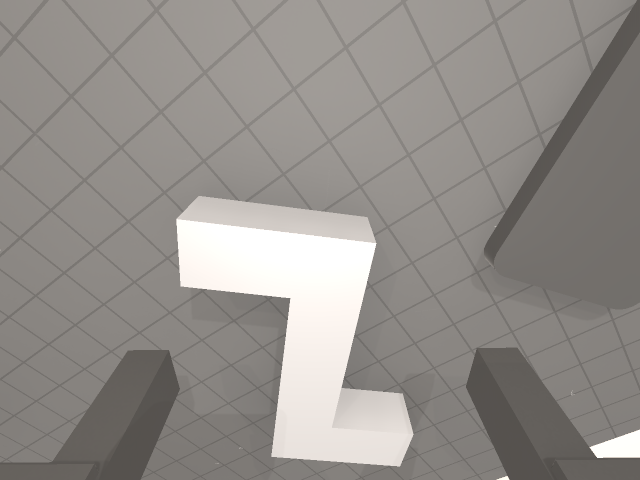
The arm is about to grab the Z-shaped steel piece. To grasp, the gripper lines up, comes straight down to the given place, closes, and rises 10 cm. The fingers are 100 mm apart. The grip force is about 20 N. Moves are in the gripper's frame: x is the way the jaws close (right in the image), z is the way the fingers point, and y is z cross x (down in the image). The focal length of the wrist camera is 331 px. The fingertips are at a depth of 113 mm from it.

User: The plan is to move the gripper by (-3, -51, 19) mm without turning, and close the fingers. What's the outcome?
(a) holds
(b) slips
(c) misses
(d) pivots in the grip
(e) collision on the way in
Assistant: b

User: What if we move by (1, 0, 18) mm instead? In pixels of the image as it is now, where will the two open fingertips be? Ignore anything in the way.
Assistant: (196, 330) and (453, 328)

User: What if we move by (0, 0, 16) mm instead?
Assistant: (191, 334) and (452, 332)

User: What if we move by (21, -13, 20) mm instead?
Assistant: (245, 301) and (511, 299)

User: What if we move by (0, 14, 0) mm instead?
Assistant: (183, 394) and (462, 392)

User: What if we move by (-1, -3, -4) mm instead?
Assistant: (167, 370) and (474, 368)

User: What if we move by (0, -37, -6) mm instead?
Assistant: (139, 290) and (506, 288)
